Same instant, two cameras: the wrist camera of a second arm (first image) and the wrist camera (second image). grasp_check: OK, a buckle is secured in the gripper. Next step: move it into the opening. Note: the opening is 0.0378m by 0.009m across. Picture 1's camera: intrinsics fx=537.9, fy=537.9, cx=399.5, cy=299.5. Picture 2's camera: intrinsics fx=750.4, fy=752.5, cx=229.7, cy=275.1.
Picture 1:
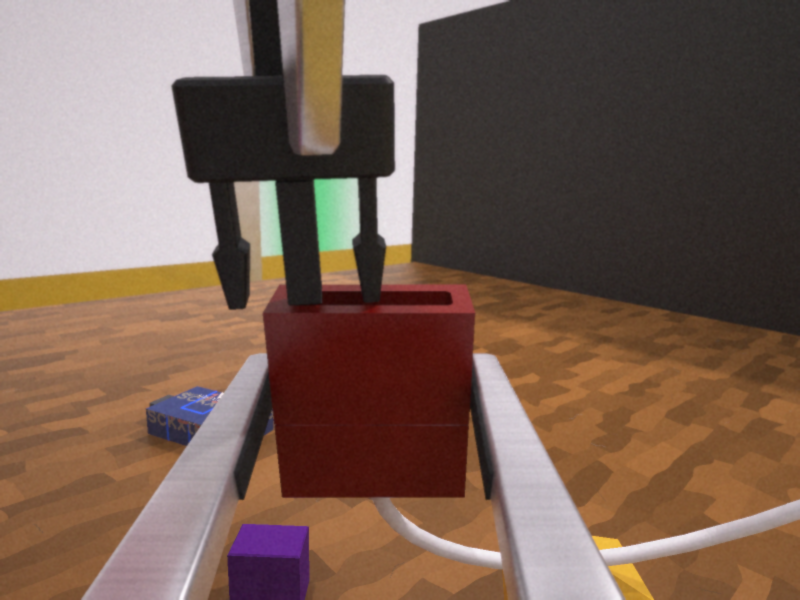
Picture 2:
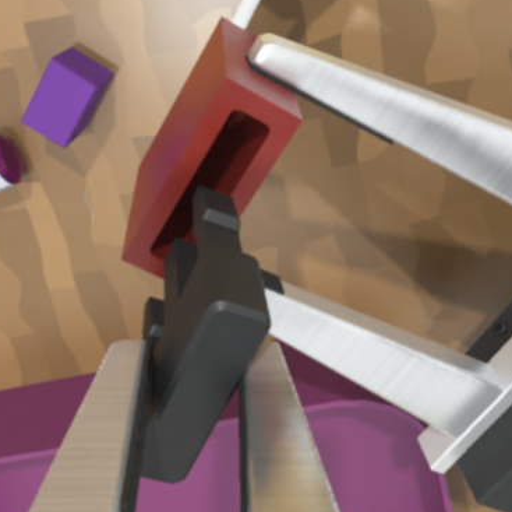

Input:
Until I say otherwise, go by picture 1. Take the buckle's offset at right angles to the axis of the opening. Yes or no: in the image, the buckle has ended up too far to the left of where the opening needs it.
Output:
Yes

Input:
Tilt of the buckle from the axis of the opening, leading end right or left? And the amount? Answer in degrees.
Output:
1° right

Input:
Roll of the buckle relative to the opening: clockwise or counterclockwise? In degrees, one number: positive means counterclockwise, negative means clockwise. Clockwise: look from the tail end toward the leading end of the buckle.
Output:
7

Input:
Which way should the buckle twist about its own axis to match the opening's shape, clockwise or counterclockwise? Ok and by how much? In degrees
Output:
7° clockwise

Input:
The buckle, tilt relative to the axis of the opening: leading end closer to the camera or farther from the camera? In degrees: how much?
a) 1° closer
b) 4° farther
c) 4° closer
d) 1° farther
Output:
b

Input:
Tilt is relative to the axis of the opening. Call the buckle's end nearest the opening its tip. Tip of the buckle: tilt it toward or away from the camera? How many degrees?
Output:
Toward, 4°

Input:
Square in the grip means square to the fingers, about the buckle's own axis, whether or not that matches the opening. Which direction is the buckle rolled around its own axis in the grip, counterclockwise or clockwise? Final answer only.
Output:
clockwise

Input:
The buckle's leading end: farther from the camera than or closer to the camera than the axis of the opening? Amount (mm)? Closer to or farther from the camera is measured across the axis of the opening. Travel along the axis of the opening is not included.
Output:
1.2 mm closer

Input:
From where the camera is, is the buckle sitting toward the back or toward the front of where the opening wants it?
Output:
front
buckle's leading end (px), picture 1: [305, 298]
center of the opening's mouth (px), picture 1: [370, 297]
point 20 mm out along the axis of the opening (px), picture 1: [369, 213]
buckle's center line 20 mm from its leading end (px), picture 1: [298, 212]
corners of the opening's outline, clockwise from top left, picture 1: [293, 290], [450, 290], [453, 305], [286, 305]
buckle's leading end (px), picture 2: [186, 255]
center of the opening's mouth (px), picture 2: [207, 193]
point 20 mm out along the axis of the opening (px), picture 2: [207, 239]
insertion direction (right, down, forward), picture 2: [-0.03, -0.52, 0.85]
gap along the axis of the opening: 1.2 mm
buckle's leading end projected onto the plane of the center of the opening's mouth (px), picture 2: [186, 252]
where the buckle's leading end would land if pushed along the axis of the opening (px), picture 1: [306, 302]

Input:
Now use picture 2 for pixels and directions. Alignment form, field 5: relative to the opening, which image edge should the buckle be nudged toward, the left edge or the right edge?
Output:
Right edge

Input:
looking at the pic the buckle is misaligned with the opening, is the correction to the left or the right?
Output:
to the right

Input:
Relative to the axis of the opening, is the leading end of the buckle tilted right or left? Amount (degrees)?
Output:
3° left

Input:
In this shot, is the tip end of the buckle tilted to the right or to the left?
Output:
It's tilted to the left.
